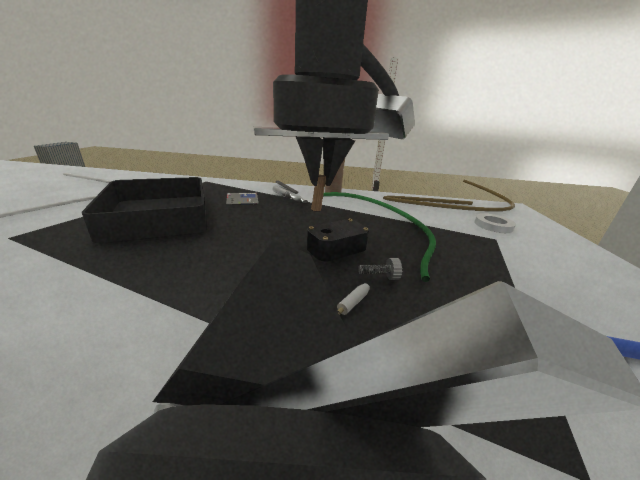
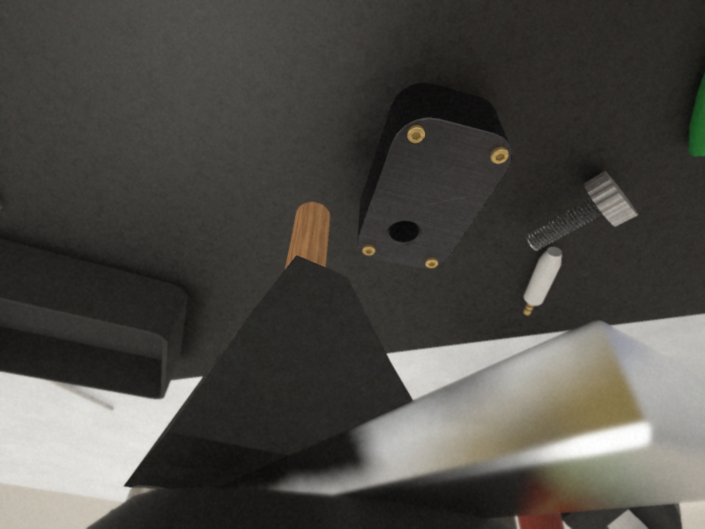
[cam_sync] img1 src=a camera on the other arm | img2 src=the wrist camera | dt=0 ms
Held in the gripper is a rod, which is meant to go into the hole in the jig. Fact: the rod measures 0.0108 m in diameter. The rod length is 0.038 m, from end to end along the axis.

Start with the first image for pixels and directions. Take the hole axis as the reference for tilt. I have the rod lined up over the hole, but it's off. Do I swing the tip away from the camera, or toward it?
Away from the camera.

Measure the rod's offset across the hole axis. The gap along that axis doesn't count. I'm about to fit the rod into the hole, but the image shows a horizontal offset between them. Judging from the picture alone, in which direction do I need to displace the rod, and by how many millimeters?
Right, 12.2 mm.

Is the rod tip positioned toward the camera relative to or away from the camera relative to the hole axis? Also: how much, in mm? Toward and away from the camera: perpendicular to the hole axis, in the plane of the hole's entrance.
away, 32.5 mm

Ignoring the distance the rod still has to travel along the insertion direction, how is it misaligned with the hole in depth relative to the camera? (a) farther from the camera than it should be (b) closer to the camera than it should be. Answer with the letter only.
a

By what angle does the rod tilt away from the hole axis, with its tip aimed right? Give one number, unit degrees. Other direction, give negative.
-5

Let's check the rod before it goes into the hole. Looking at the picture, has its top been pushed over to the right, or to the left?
Right
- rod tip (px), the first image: (315, 210)
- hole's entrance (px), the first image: (326, 230)
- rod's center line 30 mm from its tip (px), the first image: (320, 183)
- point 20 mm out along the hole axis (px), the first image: (327, 211)
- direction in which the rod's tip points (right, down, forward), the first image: [-0.15, 0.90, 0.42]
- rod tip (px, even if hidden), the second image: (313, 214)
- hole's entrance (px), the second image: (404, 233)
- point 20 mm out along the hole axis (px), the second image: (406, 276)
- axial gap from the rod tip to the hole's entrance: 8.7 mm
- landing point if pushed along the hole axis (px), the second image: (316, 197)
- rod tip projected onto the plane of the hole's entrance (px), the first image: (315, 217)
